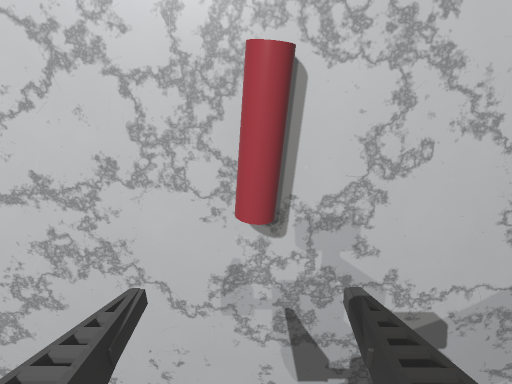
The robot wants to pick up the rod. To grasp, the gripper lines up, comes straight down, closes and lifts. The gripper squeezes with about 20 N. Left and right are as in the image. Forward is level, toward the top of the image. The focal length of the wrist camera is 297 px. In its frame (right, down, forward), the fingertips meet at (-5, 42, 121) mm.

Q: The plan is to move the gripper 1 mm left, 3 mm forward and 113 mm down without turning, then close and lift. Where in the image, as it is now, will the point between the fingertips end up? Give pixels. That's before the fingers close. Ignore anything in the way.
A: (252, 191)

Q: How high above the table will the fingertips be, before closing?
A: 31 mm

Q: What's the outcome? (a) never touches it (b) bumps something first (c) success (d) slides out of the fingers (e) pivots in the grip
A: d
